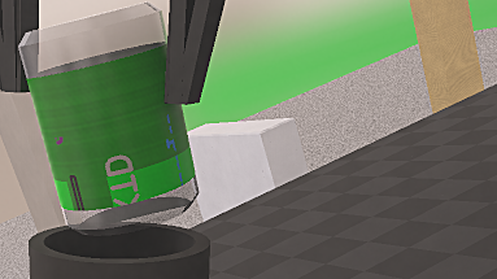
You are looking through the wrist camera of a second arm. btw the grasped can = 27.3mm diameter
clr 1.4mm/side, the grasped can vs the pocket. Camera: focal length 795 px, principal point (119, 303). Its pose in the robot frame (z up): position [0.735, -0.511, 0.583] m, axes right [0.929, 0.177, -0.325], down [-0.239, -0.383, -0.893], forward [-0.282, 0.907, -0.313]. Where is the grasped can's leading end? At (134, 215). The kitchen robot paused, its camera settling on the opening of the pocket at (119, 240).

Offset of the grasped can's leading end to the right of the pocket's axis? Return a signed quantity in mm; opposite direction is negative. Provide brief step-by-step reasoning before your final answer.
Leading end at (134, 215), pocket at (119, 240)
Gap along the axis ≈ 4.4 mm
Pushed straight in, it lands at (134, 236)
Its miss has a component of 14.6 px to the right
Scale that way ≈ 4.99 px/mm
Offset = 14.6 / 4.99 = 2.9 mm
Answer: 2.9
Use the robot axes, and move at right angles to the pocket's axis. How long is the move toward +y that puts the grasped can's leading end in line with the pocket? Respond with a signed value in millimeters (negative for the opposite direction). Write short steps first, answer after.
Move to the right ≈ -2.9 mm, along [0.93, 0.17, -0.32]
Move further from the camera ≈ -3.2 mm, along [-0.19, 0.98, -0.03]
y: -2.9 × 0.17 + -3.2 × 0.98 = -3.6 mm
Answer: -3.6
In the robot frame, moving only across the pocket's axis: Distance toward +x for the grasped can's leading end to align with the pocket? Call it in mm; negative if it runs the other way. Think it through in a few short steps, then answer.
Move to the right ≈ -2.9 mm, along [0.93, 0.17, -0.32]
Move further from the camera ≈ -3.2 mm, along [-0.19, 0.98, -0.03]
x: -2.9 × 0.93 + -3.2 × -0.19 = -2.1 mm
Answer: -2.1
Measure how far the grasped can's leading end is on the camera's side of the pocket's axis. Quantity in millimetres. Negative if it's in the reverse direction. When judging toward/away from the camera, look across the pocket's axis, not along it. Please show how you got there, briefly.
Leading end at (134, 215), pocket at (119, 240)
Gap along the axis ≈ 4.4 mm
Pushed straight in, it lands at (134, 236)
Its miss has a component of 3.6 px further from the camera
Scale that way ≈ 1.13 px/mm
Offset = 3.6 / 1.13 = 3.2 mm
Answer: -3.2
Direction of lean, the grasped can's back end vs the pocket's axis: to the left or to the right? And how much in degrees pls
13 degrees left
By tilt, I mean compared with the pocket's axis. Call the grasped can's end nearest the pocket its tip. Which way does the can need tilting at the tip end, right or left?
Left
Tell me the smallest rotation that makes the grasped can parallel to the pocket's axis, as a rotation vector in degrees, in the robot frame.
[-5, 13, 1]
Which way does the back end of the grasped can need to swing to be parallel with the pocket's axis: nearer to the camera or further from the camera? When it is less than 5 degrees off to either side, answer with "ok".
ok
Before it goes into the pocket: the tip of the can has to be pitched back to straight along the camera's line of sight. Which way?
Toward the lens
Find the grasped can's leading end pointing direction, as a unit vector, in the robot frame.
[-0.10, 0.01, -1.00]
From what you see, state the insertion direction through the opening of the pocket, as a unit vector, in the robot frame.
[-0.31, -0.09, -0.95]
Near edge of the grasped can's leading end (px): (135, 230)
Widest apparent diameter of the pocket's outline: 151 px
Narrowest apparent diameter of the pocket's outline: 35 px
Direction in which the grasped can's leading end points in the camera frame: [0.23, 0.91, 0.35]
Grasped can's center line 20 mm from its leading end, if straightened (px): (134, 113)
